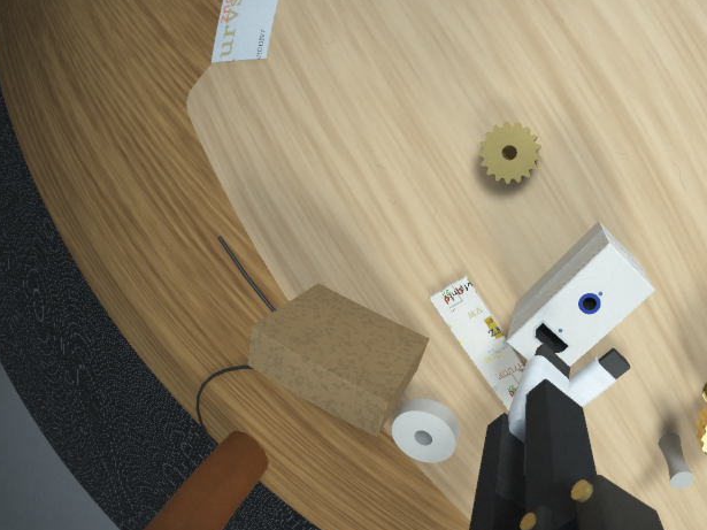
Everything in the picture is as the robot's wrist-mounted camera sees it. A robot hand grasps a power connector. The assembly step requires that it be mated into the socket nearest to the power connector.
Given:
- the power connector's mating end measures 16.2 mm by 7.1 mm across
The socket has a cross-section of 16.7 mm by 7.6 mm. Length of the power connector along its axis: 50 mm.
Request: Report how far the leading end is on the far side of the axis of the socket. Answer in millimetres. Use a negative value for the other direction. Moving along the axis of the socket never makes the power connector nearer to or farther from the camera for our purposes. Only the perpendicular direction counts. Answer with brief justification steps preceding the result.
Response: Leading end at (551, 359), socket at (550, 339)
Gap along the axis ≈ 16.0 mm
Pushed straight in, it lands at (552, 343)
Its miss has a component of 3.1 px to the far side
Scale that way ≈ 1.96 px/mm
Offset = 3.1 / 1.96 = 1.6 mm
Answer: +1.6
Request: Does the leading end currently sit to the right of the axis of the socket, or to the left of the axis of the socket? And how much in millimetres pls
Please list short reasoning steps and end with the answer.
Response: Leading end at (551, 359), socket at (550, 339)
Gap along the axis ≈ 16.0 mm
Pushed straight in, it lands at (552, 343)
Its miss has a component of 2.2 px right
Scale that way ≈ 2.19 px/mm
Offset = 2.2 / 2.19 = 1.0 mm
Answer: right, 1.0 mm
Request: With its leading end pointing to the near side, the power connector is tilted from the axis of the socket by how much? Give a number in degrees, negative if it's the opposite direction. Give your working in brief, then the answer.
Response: If it were straight, the power connector would be seen about 28° from end-on
It's seen about 32° from end-on
Its back end leans 32 - 28 = 4° to the far side, so its leading end points to the near side
Answer: +4
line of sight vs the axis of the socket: 26°
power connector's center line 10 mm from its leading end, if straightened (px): (550, 371)
